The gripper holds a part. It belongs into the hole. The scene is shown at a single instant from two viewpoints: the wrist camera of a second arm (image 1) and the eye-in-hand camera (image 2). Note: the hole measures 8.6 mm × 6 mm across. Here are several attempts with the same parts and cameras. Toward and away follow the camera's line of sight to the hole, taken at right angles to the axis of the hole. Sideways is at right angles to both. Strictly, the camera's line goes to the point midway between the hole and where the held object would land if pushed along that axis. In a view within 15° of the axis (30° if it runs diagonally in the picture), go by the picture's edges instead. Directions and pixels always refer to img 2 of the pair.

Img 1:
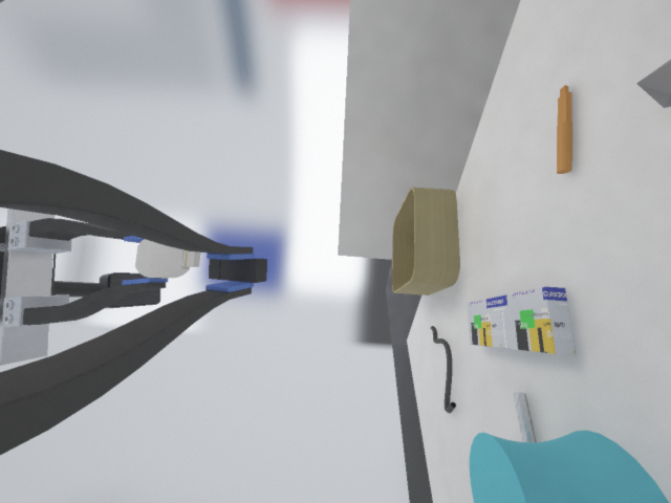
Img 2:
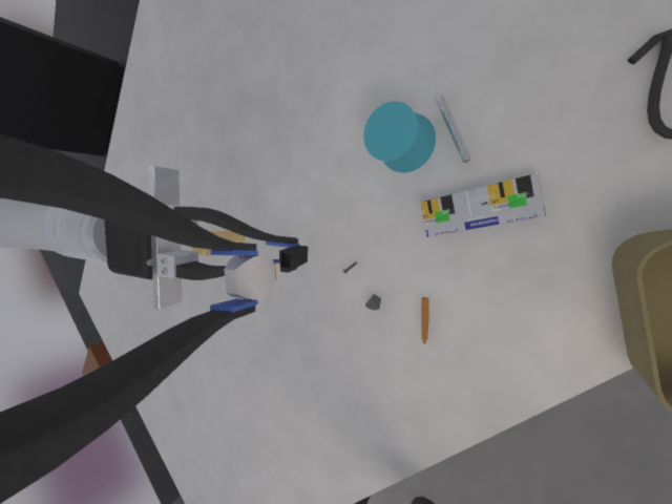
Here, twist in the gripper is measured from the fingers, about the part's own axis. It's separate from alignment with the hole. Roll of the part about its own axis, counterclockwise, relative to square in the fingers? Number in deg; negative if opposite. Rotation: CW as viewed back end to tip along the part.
0
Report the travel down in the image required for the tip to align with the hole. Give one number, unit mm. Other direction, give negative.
-3
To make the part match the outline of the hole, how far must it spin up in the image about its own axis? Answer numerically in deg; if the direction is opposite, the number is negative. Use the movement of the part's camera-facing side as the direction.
-7
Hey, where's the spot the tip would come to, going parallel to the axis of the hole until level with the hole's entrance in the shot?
[285, 266]

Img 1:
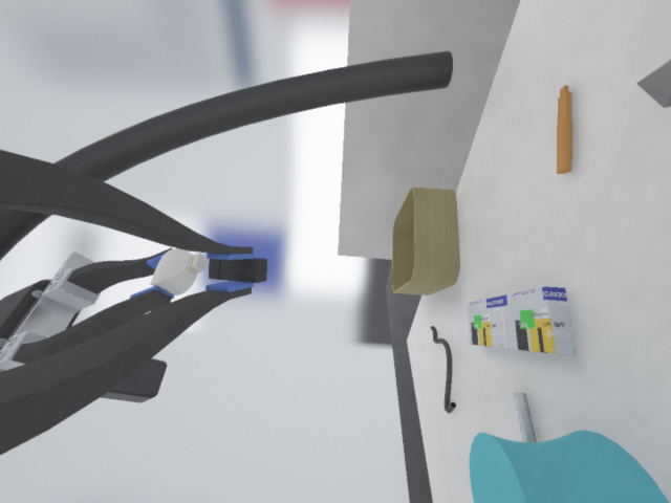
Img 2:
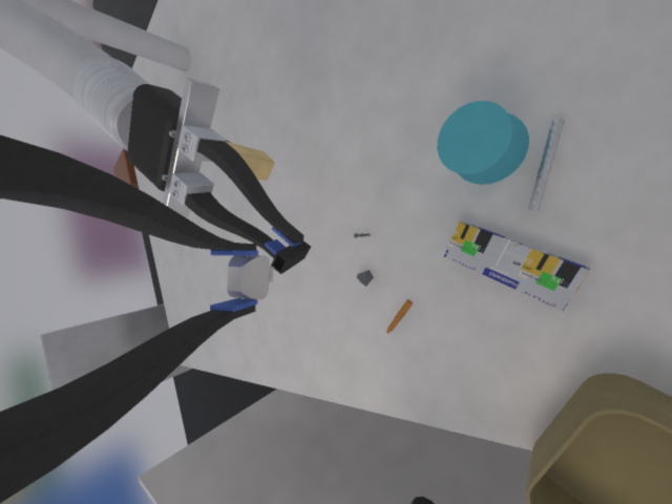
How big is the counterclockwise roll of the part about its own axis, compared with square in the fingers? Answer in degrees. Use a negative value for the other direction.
-2
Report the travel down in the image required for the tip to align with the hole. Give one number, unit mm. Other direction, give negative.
-2
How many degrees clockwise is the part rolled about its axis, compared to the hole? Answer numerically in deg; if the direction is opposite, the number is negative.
-35
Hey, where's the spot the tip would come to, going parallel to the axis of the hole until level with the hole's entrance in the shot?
[279, 267]

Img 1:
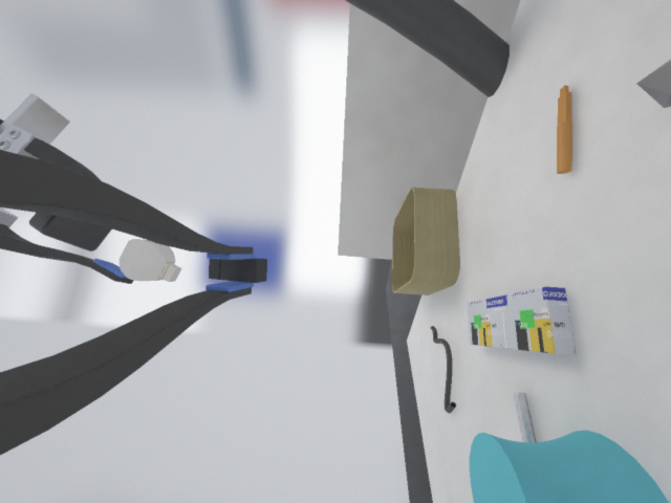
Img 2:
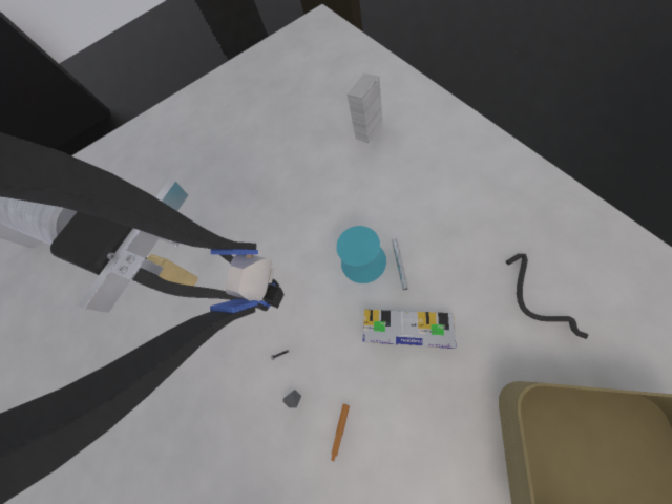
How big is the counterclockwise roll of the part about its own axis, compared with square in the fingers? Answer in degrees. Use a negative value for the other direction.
-12
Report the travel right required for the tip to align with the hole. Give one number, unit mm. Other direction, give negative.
-2
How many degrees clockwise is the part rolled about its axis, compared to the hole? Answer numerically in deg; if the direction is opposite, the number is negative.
-7
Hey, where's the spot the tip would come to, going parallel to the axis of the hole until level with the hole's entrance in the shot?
[274, 284]

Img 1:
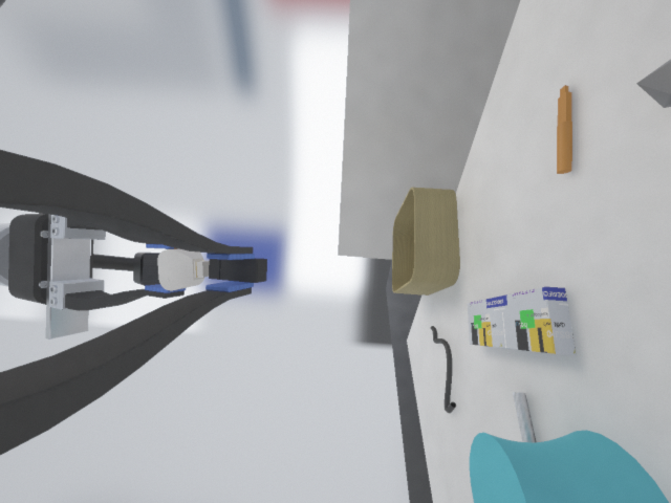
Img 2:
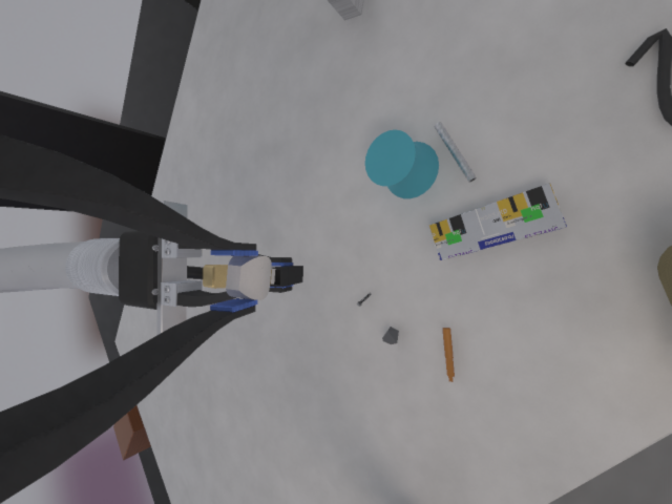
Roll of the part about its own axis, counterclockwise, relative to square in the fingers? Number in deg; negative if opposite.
-3
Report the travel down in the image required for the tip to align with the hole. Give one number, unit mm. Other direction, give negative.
1
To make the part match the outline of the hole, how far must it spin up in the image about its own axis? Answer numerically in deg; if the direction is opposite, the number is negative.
3
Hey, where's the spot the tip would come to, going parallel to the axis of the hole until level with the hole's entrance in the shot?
[275, 275]
